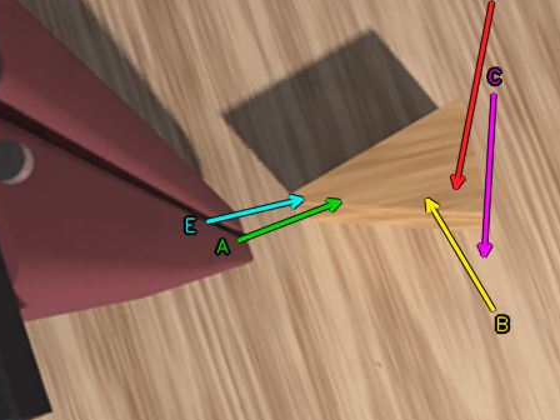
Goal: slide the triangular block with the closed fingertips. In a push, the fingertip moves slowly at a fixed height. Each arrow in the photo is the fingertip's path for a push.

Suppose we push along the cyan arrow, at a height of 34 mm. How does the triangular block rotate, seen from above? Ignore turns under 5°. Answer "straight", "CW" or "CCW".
straight
